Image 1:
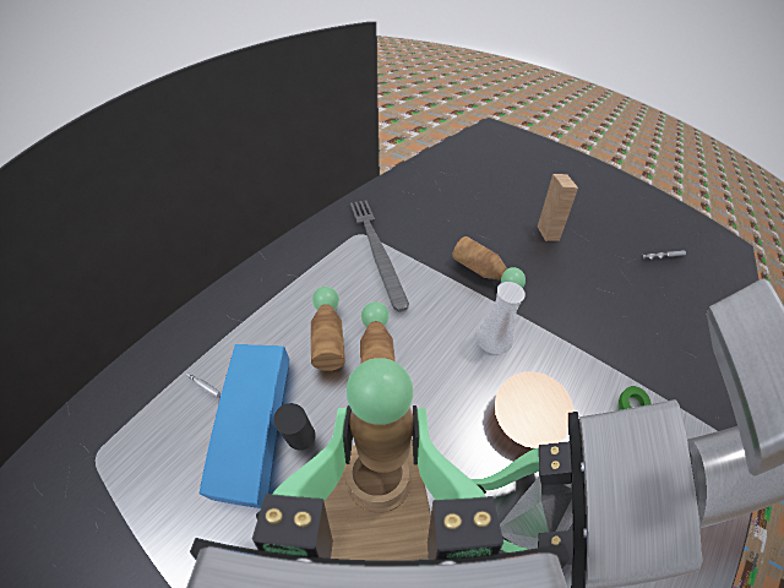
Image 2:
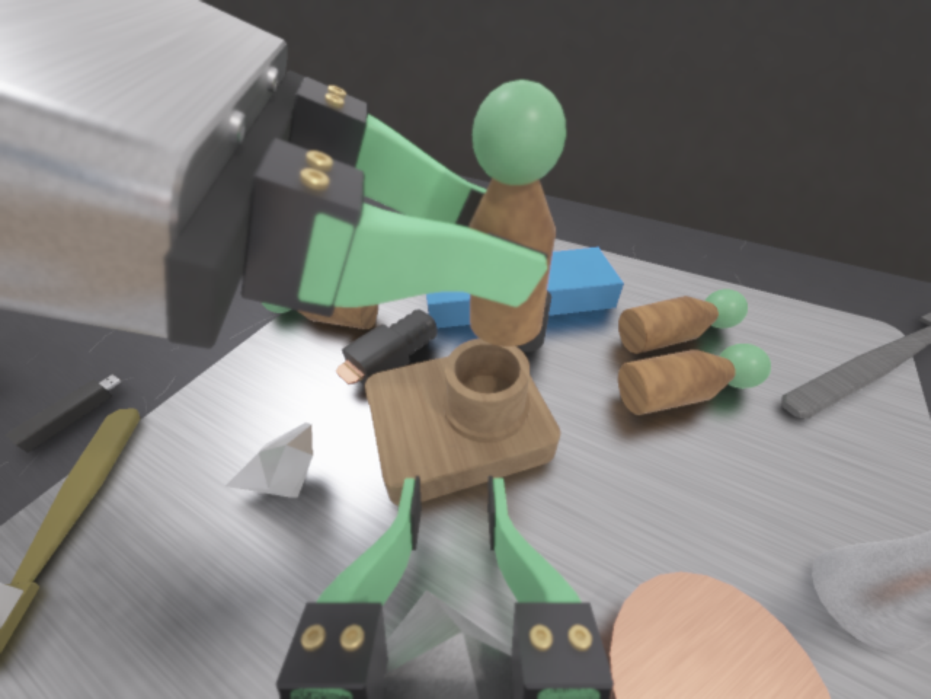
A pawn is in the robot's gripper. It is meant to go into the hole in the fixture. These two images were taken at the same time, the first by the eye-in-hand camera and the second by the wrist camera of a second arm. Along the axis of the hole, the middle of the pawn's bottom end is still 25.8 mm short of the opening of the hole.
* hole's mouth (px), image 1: [377, 472]
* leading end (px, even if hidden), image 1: [383, 447]
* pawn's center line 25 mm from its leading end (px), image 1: [382, 428]
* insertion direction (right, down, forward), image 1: [0.00, 0.67, 0.74]
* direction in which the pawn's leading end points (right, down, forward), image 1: [0.00, 0.67, 0.74]
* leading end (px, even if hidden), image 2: [505, 322]
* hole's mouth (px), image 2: [487, 367]
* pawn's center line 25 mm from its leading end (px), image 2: [509, 258]
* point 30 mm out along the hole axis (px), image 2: [489, 307]
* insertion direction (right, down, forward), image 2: [0.02, 0.70, 0.72]
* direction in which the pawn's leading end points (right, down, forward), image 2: [0.02, 0.70, 0.72]
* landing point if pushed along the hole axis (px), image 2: [502, 372]
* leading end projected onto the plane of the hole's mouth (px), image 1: [384, 463]

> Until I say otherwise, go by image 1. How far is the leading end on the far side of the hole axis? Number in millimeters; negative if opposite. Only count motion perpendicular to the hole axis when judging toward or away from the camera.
4.6

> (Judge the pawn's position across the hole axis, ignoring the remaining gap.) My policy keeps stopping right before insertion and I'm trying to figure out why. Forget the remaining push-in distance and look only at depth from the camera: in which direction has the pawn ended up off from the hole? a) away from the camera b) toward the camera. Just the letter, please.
a

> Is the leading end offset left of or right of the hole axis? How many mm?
4.2 mm right
